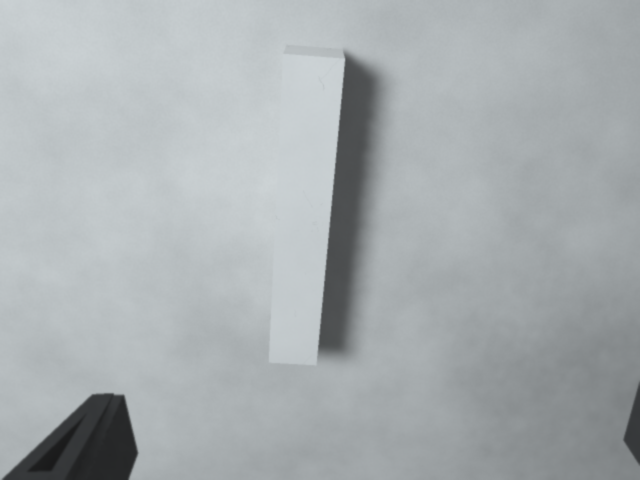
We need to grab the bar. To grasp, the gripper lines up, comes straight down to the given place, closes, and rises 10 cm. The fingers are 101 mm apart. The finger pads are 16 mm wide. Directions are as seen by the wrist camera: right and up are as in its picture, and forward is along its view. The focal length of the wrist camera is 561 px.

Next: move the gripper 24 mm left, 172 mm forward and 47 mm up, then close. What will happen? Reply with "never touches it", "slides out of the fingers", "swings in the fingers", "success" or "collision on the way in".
success
